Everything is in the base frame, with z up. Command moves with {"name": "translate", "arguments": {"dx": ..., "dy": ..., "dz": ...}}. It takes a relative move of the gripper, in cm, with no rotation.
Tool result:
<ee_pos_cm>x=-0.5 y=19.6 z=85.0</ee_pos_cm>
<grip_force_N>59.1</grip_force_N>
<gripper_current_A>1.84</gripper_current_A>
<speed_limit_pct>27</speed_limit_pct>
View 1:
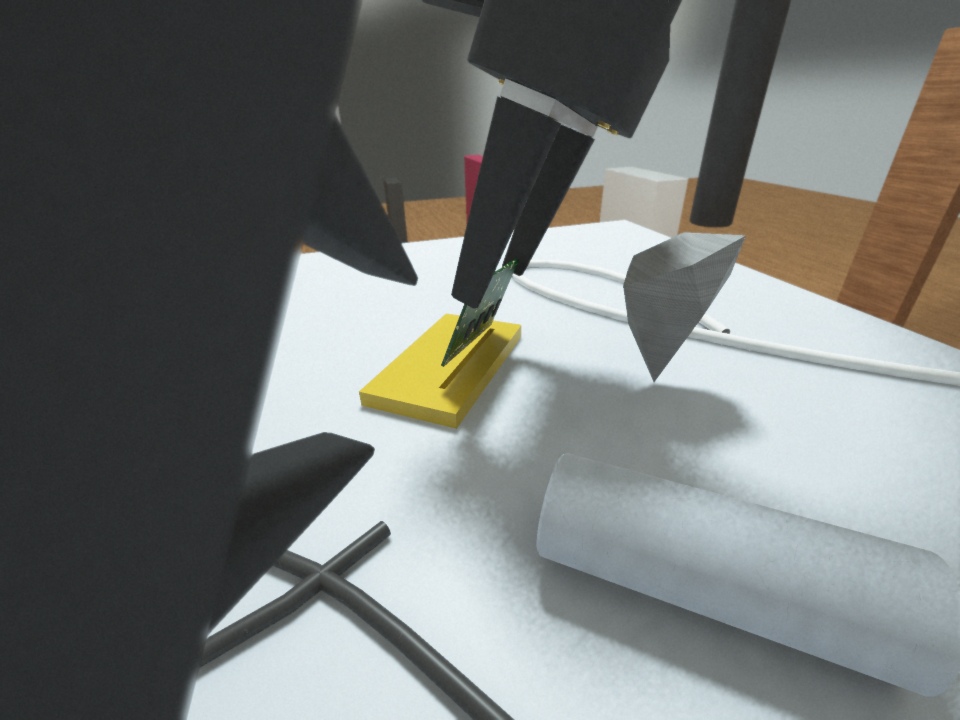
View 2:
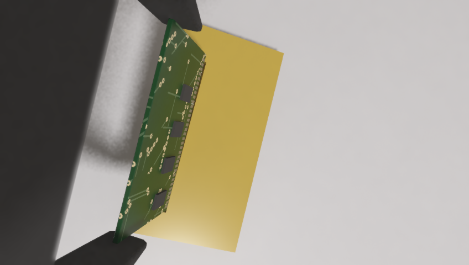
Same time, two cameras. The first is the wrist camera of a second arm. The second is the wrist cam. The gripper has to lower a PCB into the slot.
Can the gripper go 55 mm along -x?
{"name": "translate", "arguments": {"dx": -5.5, "dy": 0.0, "dz": 0.0}}
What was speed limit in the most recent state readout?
27%
